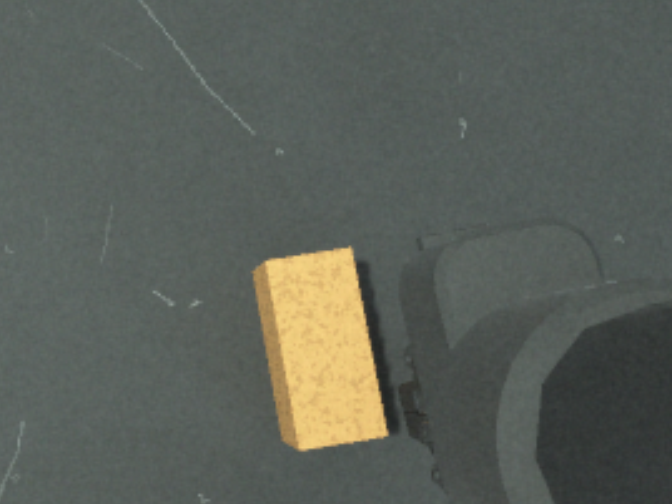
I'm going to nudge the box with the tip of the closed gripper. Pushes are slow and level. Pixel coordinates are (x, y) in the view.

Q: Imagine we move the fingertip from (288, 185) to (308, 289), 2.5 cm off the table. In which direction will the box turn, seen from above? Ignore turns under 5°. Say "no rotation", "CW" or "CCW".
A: no rotation
